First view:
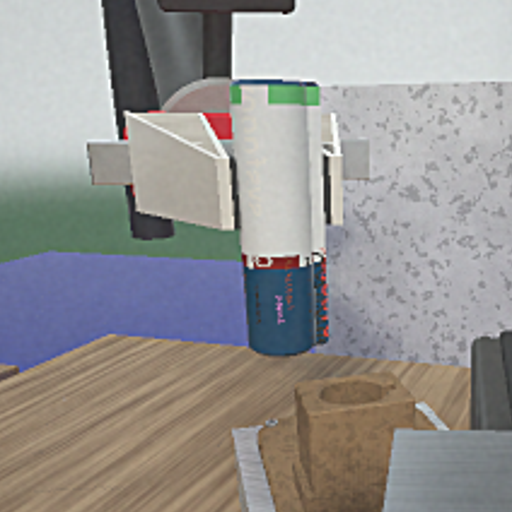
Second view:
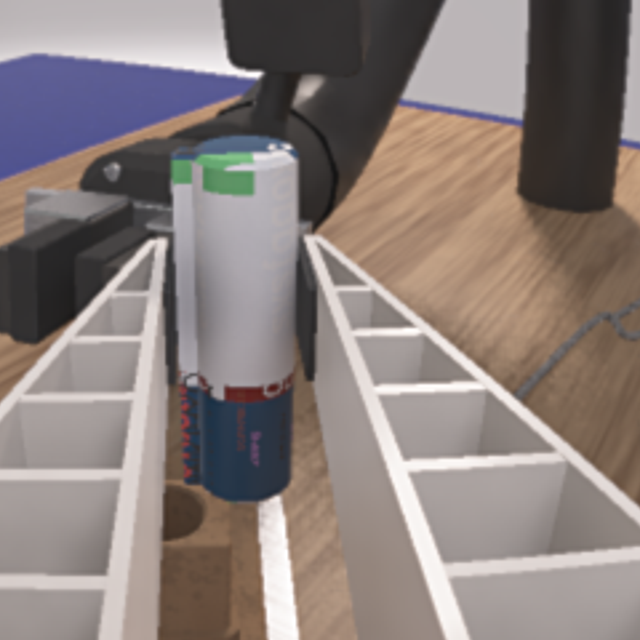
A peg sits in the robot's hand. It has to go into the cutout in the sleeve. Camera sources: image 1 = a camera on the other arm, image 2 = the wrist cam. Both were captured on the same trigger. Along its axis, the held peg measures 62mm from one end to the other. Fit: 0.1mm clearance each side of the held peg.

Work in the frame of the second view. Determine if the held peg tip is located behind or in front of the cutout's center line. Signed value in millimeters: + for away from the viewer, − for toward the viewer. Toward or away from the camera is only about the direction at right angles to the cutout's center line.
-6
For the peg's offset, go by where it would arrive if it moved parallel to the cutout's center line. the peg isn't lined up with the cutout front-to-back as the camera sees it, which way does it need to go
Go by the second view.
back, away from the camera
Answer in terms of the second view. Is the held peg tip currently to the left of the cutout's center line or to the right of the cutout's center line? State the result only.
Right
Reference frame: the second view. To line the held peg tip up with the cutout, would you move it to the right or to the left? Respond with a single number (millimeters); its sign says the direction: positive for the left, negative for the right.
16
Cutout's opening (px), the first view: (353, 390)
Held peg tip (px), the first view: (283, 347)
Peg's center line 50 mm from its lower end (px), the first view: (271, 137)
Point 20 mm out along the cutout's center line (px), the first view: (350, 314)
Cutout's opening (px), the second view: (160, 511)
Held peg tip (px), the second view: (245, 480)
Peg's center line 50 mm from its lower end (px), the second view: (244, 220)
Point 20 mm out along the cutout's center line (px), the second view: (157, 425)
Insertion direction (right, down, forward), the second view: [0.01, 0.90, 0.43]
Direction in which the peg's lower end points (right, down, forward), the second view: [0.03, 0.91, 0.42]
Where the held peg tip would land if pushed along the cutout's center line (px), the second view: (244, 529)
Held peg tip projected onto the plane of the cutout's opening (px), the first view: (286, 390)
